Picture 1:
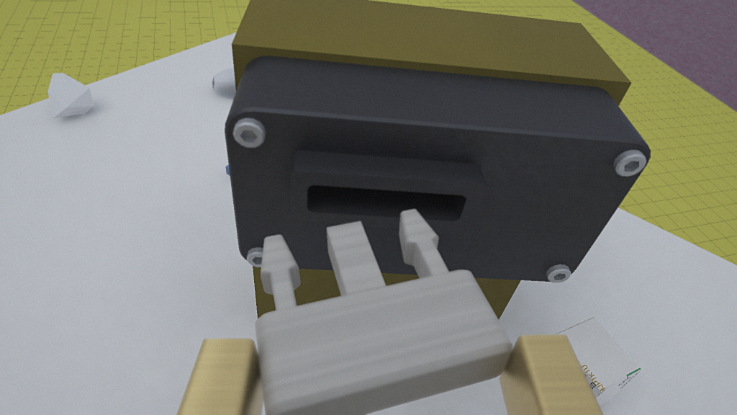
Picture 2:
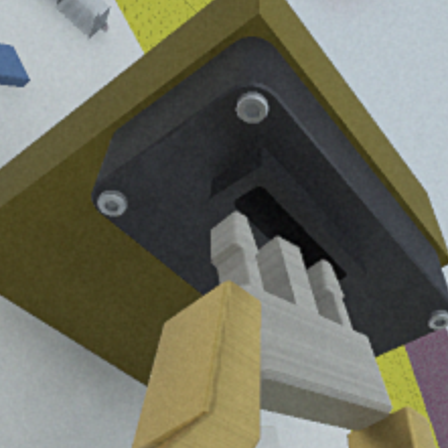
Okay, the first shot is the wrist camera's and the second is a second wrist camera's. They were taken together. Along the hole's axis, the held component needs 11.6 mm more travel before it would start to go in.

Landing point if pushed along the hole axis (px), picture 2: (274, 213)

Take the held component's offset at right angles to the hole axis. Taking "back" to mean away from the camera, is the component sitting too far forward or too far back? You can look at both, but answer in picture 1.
too far forward
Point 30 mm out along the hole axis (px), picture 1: (395, 322)
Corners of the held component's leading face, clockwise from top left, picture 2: (209, 231), (235, 211), (331, 264), (307, 280)
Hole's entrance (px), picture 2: (293, 241)
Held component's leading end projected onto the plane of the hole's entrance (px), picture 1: (344, 195)
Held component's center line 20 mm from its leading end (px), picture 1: (371, 317)
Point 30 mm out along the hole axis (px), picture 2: (300, 349)
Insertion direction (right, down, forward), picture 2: [-0.04, -0.64, 0.77]

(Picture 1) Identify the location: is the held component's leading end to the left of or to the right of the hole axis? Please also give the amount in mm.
9 mm left

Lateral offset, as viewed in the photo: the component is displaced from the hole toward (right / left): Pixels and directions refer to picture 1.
Left
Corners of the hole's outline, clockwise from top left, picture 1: (307, 184), (468, 195), (458, 221), (306, 211)
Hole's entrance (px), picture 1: (386, 203)

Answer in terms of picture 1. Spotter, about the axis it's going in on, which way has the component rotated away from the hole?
Counterclockwise

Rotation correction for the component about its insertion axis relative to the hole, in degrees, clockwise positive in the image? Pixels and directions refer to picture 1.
+6
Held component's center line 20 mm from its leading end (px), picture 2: (298, 335)
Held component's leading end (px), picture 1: (343, 235)
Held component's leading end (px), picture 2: (275, 249)

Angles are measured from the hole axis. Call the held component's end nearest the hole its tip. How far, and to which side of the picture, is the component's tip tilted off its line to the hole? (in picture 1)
15° to the left

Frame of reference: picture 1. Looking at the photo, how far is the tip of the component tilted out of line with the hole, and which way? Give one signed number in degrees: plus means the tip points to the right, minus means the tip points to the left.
-15°
